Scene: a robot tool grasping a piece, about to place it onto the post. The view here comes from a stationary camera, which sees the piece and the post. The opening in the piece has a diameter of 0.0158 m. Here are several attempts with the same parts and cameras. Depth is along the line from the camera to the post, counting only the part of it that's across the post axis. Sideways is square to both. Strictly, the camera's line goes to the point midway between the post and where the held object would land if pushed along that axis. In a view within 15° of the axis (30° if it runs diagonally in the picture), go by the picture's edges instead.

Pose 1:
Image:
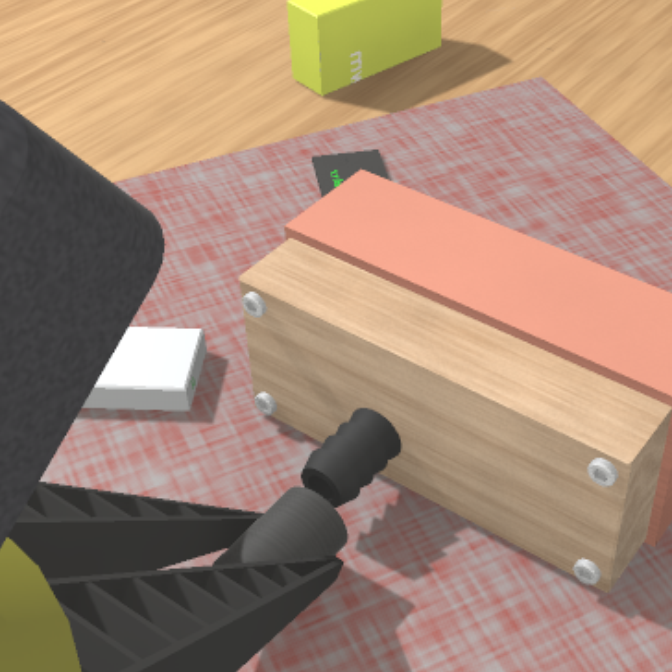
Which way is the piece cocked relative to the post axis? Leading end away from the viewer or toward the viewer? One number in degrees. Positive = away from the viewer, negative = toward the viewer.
0
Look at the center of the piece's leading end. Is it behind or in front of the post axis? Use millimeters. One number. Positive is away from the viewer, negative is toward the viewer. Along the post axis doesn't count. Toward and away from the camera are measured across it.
+1.3
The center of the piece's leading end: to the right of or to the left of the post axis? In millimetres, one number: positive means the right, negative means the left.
+4.1
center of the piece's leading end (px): [317, 517]
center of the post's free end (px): [320, 488]
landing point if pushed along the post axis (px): [331, 502]
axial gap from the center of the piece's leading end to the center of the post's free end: 5.4 mm

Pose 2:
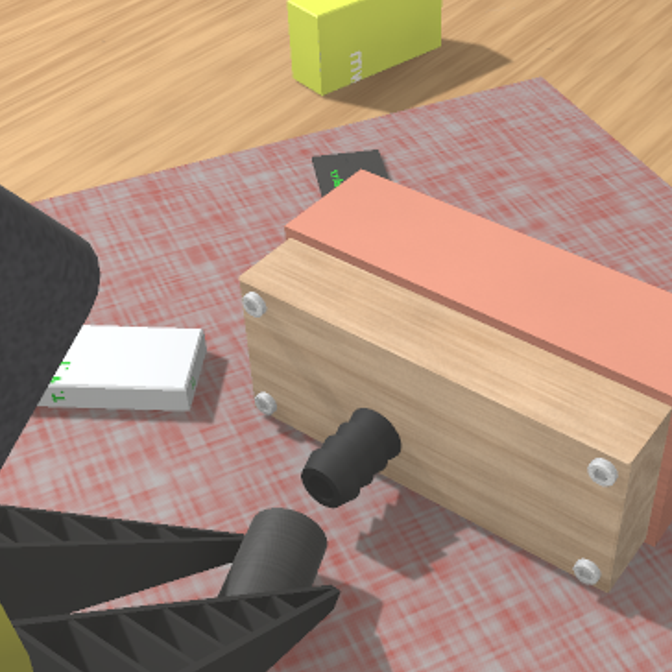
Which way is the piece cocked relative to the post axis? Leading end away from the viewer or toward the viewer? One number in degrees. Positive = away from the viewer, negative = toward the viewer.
+12
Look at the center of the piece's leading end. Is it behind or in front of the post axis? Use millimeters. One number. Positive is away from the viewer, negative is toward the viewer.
+5.2
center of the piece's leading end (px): [289, 534]
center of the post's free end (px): [320, 488]
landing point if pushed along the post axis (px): [320, 503]
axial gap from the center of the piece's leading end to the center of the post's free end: 11.5 mm

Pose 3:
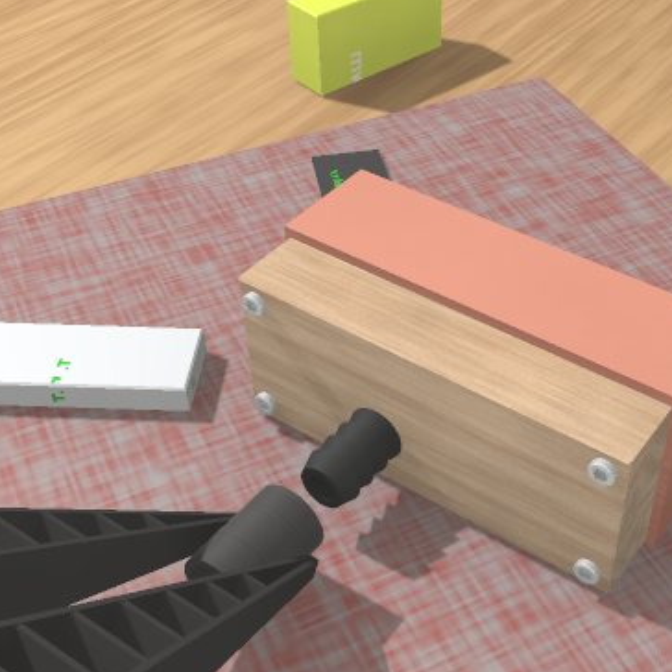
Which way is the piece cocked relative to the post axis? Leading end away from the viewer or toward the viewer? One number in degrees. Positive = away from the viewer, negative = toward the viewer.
0
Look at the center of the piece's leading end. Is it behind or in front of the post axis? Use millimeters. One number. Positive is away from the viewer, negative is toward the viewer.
+0.2
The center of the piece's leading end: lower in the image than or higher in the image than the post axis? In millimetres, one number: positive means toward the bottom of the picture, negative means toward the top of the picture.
-0.1
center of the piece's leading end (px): [292, 515]
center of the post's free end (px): [320, 488]
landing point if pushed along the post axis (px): [320, 488]
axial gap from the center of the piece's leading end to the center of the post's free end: 10.1 mm

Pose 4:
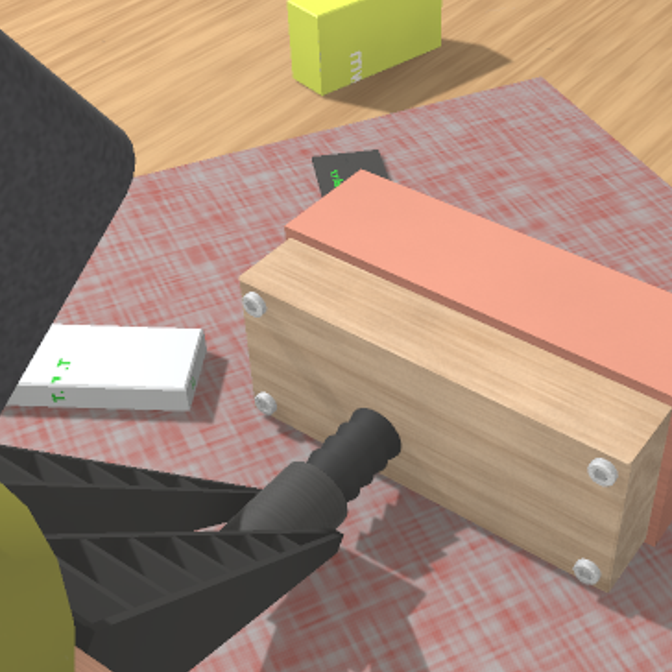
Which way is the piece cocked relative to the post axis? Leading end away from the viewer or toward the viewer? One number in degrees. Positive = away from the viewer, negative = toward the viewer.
0
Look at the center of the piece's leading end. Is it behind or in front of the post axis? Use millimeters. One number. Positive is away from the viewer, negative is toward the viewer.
0.0
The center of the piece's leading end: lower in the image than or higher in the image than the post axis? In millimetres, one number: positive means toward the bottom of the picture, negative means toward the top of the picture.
0.0
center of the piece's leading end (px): [317, 491]
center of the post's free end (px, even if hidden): [320, 488]
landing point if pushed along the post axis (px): [320, 488]
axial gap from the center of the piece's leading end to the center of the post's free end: 1.4 mm

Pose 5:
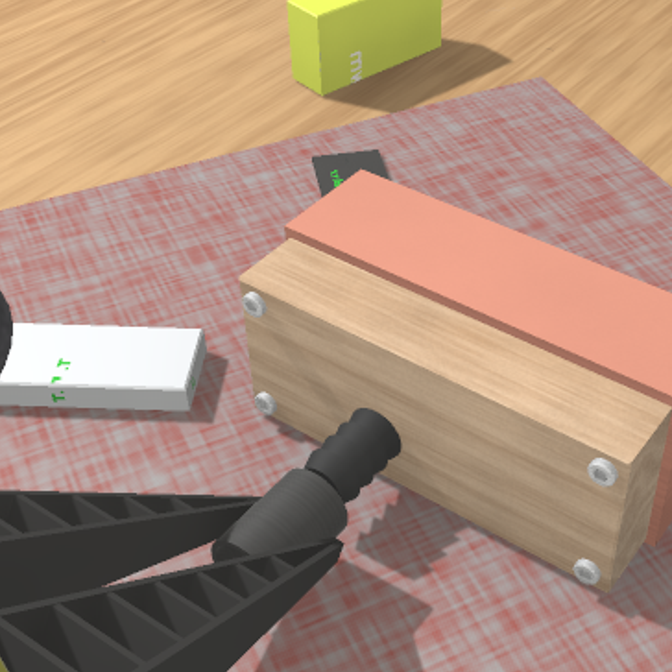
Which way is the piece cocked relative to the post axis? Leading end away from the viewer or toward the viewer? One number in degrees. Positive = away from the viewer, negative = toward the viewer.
0
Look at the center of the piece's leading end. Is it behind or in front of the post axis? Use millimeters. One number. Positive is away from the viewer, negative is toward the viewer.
-2.3
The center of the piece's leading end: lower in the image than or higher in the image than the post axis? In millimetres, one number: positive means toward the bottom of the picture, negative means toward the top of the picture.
+1.3
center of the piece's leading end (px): [317, 499]
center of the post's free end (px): [320, 488]
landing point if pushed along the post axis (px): [328, 488]
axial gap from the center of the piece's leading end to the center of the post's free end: 4.0 mm

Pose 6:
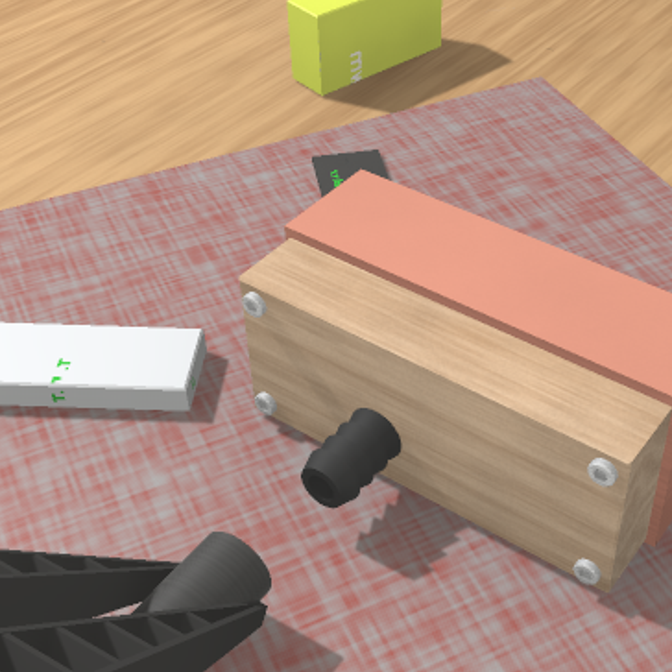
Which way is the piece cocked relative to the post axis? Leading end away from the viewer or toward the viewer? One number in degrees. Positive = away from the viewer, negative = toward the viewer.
+1
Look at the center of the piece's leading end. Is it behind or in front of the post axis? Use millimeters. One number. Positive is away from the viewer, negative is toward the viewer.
+3.6
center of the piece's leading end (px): [239, 562]
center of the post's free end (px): [320, 488]
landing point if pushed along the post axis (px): [312, 490]
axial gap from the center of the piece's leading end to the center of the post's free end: 25.8 mm

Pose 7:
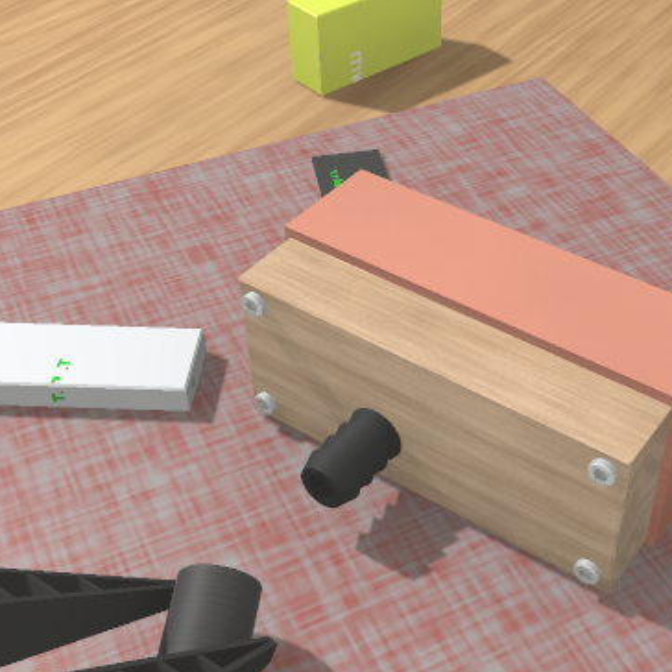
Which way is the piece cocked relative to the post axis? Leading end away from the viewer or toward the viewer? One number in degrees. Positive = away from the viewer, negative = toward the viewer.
+1
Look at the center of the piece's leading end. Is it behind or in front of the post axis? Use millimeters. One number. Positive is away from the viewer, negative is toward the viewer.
+1.4
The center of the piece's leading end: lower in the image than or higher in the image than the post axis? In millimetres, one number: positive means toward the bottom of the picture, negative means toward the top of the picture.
-1.1
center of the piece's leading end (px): [220, 580]
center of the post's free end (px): [320, 488]
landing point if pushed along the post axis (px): [315, 486]
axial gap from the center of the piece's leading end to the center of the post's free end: 33.0 mm

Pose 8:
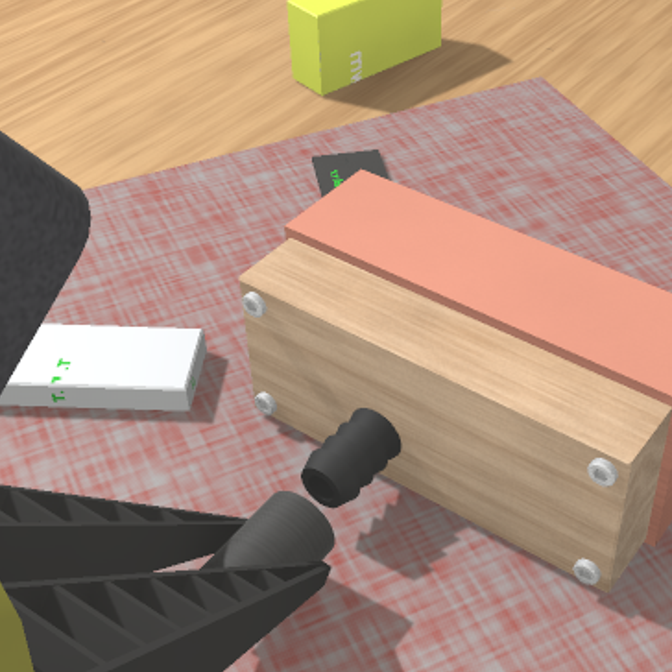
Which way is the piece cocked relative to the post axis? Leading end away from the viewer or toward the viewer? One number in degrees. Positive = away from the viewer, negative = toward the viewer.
+1
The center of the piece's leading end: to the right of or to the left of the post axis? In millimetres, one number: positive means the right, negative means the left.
+2.6
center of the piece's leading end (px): [303, 521]
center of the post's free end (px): [320, 488]
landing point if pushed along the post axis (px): [329, 494]
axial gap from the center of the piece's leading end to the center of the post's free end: 9.8 mm
